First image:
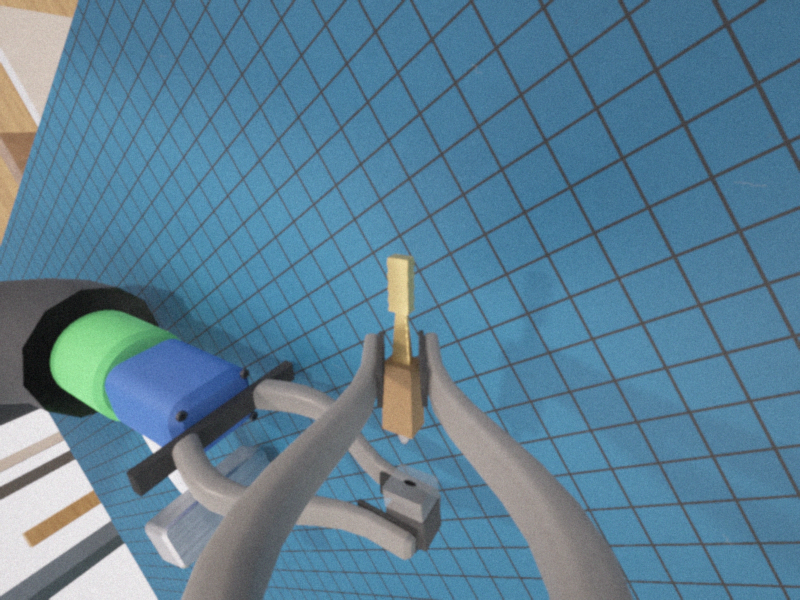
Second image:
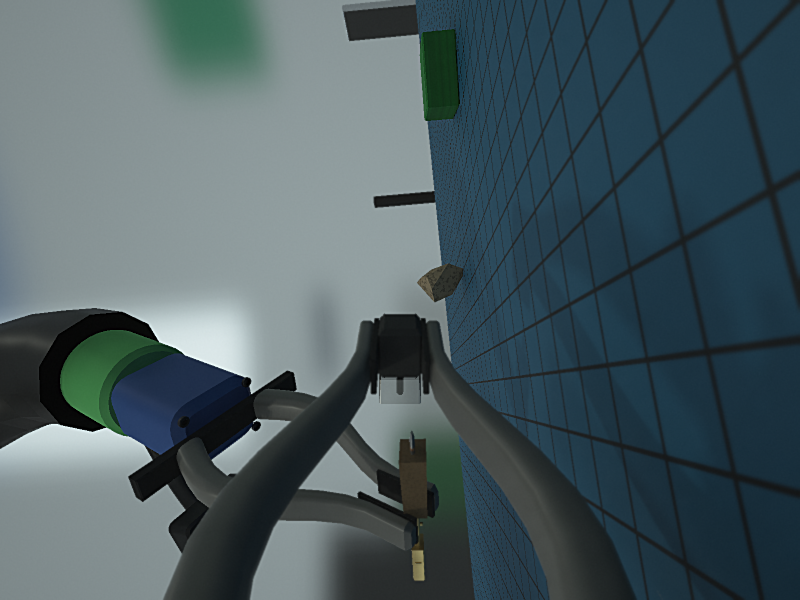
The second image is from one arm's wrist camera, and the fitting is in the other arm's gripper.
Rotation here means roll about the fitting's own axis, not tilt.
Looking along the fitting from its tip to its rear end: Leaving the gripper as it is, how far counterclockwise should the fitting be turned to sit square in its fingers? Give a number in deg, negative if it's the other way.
-29

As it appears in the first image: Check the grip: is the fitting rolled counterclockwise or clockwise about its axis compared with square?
clockwise

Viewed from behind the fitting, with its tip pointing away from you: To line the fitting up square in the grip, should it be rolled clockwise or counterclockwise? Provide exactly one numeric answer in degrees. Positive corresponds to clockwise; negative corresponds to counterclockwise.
-29

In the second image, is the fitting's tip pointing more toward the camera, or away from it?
toward

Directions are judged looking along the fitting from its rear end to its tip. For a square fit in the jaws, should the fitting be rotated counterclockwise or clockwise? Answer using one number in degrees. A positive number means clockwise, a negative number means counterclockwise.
-29
